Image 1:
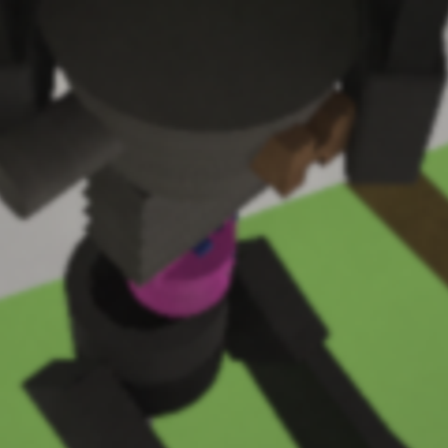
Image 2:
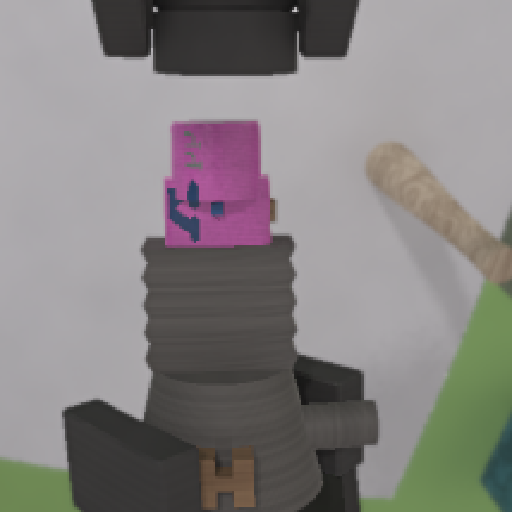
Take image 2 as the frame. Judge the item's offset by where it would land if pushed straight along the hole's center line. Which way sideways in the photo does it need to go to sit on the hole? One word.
right

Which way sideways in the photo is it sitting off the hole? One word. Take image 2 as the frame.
left

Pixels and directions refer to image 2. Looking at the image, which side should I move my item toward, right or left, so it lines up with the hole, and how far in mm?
Right, 1.7 mm

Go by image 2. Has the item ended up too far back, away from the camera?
No

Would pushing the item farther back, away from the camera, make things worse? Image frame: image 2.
No

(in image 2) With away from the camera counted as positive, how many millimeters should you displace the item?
5.1 mm

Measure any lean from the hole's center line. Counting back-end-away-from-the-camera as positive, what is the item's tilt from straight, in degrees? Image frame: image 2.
-4.7 degrees
